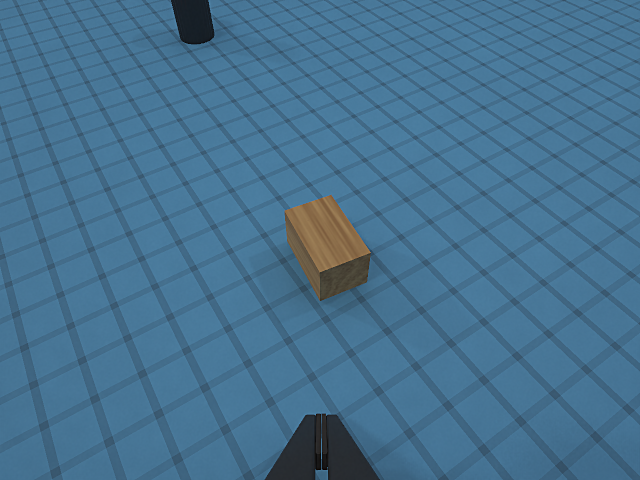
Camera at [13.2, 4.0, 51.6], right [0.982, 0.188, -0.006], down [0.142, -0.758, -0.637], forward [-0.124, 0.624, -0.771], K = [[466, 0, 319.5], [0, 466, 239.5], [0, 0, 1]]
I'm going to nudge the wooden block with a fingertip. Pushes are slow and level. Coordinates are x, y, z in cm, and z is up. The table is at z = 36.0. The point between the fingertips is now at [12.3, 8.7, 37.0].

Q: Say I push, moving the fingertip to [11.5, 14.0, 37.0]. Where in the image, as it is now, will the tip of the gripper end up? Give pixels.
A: [325, 278]

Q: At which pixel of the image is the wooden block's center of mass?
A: [325, 246]

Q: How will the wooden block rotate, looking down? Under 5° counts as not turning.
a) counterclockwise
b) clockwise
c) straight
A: c
